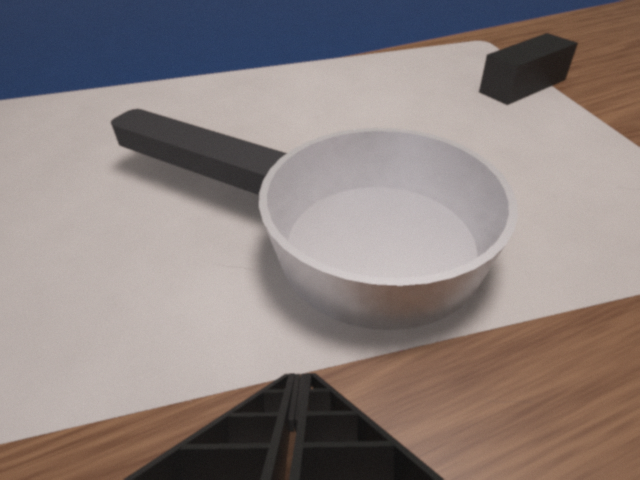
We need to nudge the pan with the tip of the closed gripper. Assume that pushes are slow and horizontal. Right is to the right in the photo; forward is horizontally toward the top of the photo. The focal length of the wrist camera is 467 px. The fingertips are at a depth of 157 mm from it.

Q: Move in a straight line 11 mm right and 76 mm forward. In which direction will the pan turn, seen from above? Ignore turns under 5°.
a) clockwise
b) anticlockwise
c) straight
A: a

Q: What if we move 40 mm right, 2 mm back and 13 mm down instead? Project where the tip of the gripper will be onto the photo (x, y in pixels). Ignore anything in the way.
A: [417, 403]

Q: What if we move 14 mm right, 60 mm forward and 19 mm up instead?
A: [337, 220]
